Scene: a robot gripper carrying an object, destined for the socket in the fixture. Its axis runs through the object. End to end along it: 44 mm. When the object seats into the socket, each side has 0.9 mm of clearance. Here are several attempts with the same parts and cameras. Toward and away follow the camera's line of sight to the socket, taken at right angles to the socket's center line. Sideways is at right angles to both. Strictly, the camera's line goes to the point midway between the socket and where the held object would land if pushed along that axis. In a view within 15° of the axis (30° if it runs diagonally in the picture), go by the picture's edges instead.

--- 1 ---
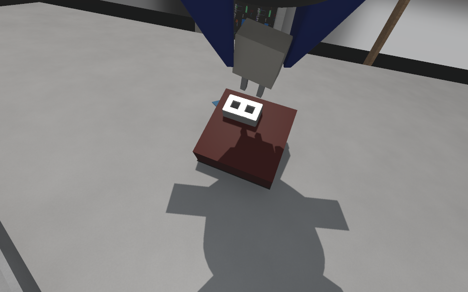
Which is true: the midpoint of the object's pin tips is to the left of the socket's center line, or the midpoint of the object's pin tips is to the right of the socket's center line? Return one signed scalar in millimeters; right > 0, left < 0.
+6.1
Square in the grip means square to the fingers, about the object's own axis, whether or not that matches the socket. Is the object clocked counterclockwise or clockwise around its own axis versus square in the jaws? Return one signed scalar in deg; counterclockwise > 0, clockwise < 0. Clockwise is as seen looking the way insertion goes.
-24.9
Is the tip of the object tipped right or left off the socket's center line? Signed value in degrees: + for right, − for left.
-6.4
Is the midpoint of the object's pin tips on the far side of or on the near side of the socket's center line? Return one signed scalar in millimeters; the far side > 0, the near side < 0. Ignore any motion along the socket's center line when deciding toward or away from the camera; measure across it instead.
-0.7
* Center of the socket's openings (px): (242, 106)
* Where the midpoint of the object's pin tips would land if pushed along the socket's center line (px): (250, 107)
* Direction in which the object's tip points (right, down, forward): [-0.06, 0.35, 0.93]

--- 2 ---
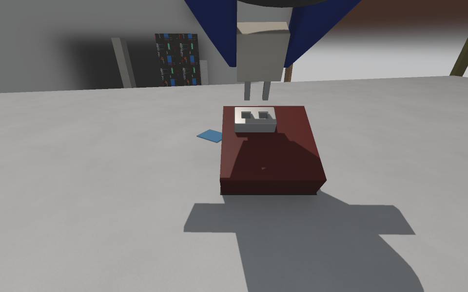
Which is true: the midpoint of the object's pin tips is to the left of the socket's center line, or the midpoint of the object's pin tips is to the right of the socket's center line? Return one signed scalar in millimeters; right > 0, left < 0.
-0.6
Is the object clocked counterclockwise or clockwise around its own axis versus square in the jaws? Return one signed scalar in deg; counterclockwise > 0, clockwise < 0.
0.0
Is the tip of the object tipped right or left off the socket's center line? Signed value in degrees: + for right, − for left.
+0.9
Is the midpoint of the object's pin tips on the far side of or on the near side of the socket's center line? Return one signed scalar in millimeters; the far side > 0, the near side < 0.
+4.9
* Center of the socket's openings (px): (254, 114)
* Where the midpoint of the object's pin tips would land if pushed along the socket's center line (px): (254, 109)
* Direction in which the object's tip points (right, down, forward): [0.02, 0.59, 0.80]

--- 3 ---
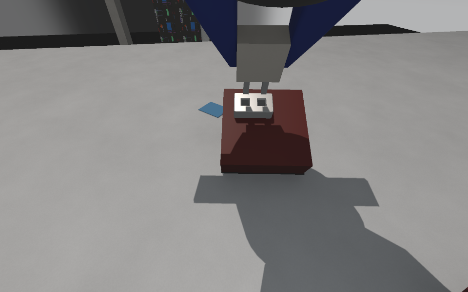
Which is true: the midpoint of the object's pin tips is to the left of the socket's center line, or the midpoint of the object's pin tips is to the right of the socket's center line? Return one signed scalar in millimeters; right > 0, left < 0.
-0.3
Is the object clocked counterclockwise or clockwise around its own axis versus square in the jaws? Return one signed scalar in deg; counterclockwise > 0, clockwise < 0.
0.0
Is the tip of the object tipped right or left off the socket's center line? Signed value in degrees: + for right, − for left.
-0.1
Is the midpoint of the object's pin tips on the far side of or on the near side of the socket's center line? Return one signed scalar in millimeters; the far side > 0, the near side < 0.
+0.4
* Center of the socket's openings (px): (253, 102)
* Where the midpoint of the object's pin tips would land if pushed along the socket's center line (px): (253, 101)
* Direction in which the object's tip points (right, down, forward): [0.00, 0.37, 0.93]

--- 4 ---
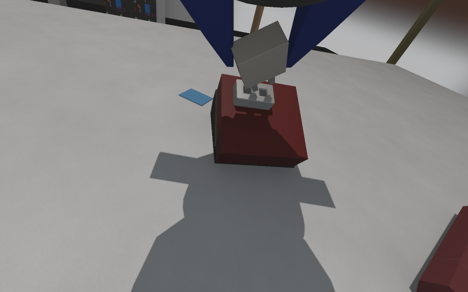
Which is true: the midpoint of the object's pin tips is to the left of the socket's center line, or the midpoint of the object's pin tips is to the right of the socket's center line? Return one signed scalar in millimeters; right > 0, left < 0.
+2.4
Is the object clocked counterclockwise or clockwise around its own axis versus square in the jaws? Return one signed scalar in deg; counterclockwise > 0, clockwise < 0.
+21.1
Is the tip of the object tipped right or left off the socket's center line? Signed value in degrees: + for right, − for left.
+17.0
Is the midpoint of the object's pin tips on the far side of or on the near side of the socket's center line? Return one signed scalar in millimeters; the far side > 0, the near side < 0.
+1.7
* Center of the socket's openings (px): (255, 91)
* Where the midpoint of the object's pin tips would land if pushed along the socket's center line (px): (259, 91)
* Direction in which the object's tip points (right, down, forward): [0.20, 0.16, 0.97]

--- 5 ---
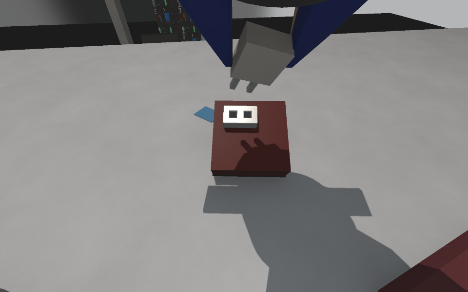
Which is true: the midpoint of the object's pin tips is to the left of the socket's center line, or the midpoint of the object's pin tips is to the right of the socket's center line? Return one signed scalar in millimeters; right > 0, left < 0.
-0.8
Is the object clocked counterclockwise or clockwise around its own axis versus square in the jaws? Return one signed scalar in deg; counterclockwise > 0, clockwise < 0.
-0.4
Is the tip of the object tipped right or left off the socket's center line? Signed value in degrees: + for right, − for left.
-18.0
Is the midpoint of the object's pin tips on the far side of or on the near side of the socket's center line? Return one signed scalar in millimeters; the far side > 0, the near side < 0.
+2.2
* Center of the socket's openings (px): (240, 114)
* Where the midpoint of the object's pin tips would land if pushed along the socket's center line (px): (239, 111)
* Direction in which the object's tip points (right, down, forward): [-0.30, 0.28, 0.91]

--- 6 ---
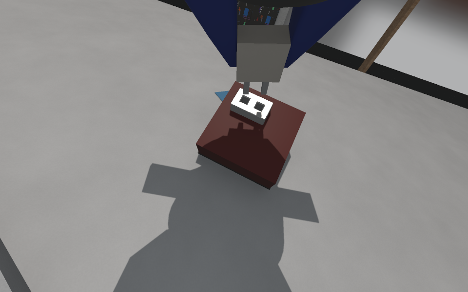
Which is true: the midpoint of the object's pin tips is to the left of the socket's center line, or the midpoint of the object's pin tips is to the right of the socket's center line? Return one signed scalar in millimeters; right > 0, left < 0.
-0.1
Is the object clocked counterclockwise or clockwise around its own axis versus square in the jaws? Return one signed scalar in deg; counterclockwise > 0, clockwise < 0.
0.0
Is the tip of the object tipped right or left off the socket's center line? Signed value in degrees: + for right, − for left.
+3.5
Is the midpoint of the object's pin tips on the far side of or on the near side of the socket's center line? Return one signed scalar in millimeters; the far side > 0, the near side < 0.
-0.6
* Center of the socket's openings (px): (252, 103)
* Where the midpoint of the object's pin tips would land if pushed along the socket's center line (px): (251, 103)
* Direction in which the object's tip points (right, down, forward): [0.00, 0.38, 0.93]

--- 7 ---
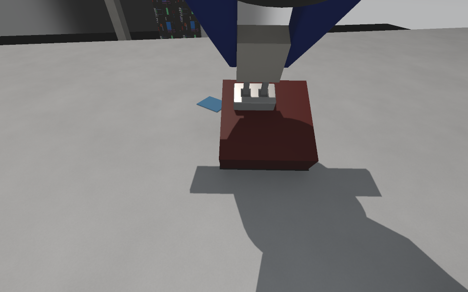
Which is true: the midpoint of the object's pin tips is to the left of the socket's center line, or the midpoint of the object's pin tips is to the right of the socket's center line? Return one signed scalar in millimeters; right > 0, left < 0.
0.0
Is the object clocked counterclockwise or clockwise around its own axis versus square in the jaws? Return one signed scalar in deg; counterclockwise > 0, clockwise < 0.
0.0
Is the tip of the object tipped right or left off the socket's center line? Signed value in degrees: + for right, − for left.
0.0
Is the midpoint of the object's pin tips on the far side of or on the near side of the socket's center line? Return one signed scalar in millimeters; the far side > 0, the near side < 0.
0.0
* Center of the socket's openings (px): (254, 92)
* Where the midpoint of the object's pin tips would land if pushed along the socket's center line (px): (254, 92)
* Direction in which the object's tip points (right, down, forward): [0.00, 0.38, 0.93]

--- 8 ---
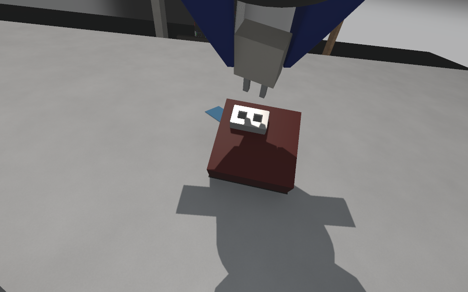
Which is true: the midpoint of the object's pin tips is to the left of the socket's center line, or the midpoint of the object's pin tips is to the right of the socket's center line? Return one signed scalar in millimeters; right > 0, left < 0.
+0.4
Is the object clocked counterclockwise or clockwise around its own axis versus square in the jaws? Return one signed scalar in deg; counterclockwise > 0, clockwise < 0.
-24.0
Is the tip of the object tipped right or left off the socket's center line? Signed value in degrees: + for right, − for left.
0.0
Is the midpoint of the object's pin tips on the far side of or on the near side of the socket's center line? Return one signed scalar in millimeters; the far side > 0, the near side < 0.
+6.7
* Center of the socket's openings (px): (250, 116)
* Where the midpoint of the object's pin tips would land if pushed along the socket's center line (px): (251, 109)
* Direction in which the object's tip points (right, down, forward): [-0.01, 0.38, 0.92]
